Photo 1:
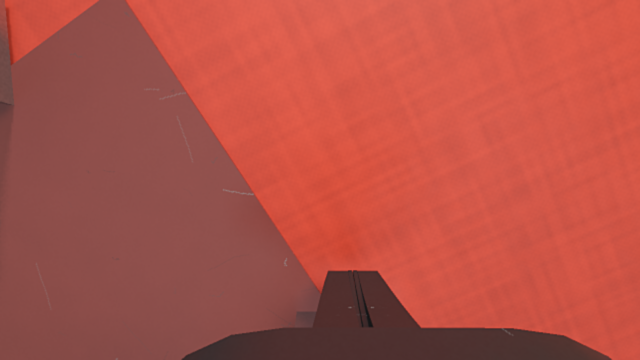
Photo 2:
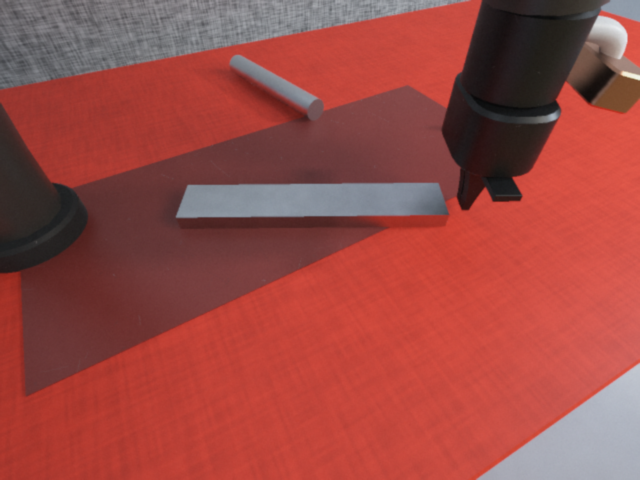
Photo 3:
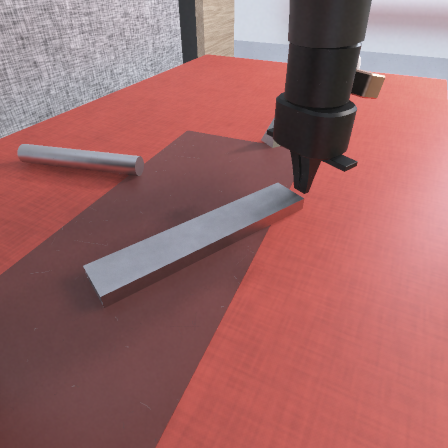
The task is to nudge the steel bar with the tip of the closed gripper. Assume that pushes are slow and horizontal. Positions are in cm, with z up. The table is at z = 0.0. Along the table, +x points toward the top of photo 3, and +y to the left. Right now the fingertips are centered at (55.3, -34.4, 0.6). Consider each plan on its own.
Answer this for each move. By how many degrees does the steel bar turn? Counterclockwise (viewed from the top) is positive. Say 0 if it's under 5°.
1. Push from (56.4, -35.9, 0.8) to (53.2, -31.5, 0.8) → 0
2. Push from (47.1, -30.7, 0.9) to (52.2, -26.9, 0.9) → 22
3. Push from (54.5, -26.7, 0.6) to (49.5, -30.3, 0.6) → -23
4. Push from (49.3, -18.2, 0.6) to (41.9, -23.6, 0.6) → 35
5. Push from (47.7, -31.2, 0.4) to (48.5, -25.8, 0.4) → 13
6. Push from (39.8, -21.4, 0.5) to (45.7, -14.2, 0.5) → -29
